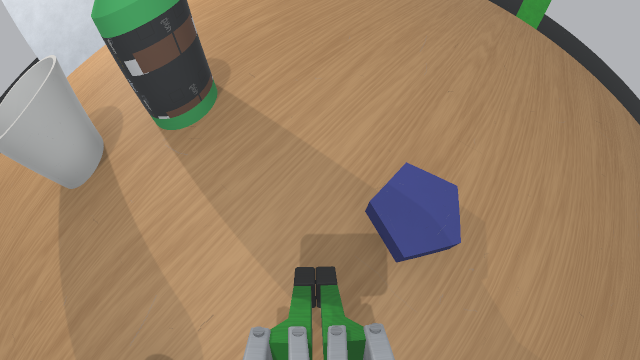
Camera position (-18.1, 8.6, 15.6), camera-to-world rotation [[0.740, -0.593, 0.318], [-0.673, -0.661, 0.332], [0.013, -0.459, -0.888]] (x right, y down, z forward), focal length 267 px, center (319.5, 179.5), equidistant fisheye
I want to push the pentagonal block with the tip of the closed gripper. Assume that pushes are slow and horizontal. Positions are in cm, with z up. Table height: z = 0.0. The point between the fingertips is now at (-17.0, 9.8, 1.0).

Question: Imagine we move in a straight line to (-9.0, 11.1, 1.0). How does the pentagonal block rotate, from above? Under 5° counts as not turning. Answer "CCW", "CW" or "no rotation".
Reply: CW
